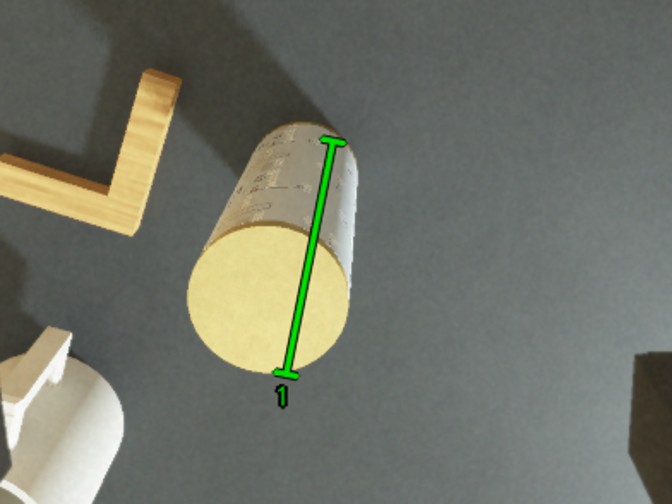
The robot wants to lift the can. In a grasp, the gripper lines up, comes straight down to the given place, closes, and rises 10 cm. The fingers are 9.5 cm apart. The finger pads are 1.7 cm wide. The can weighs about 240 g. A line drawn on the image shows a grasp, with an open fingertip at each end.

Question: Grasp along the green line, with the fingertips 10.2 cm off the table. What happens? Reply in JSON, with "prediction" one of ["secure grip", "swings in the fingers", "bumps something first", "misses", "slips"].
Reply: {"prediction": "secure grip"}
